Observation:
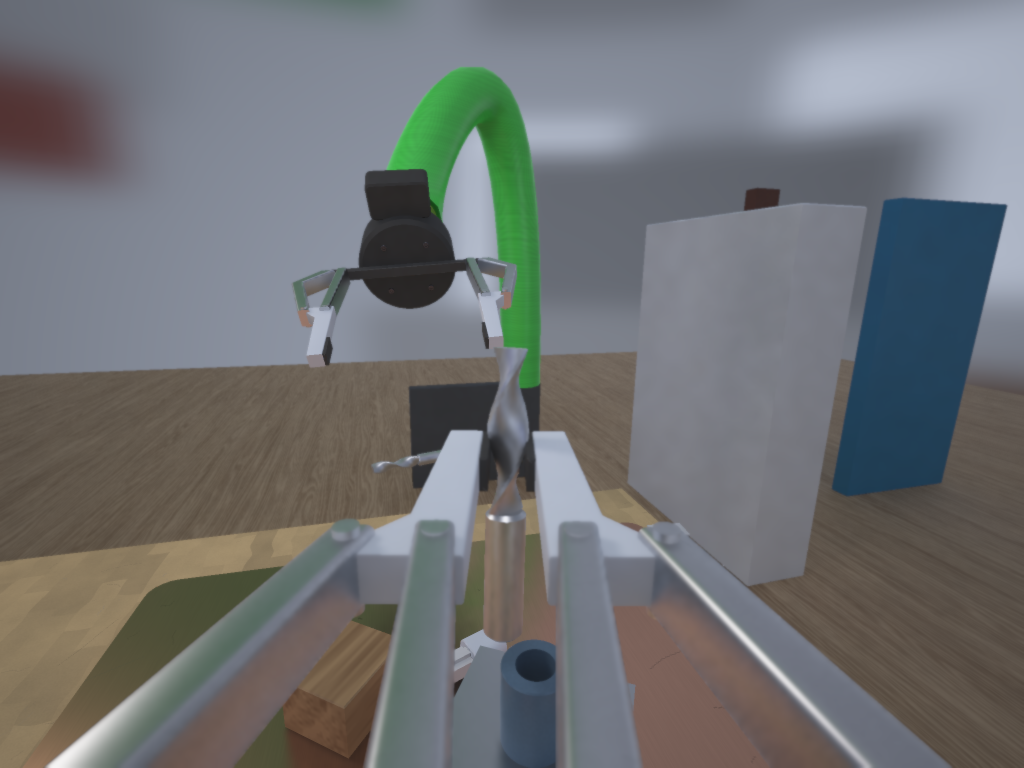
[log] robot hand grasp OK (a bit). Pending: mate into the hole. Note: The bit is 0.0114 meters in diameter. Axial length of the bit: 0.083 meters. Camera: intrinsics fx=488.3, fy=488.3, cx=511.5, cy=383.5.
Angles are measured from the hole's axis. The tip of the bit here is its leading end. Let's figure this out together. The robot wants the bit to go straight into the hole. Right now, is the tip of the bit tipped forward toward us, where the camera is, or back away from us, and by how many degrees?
Forward toward us, 6 degrees.
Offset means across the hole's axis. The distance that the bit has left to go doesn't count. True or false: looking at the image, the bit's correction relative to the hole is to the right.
True
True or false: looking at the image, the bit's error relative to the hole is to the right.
False
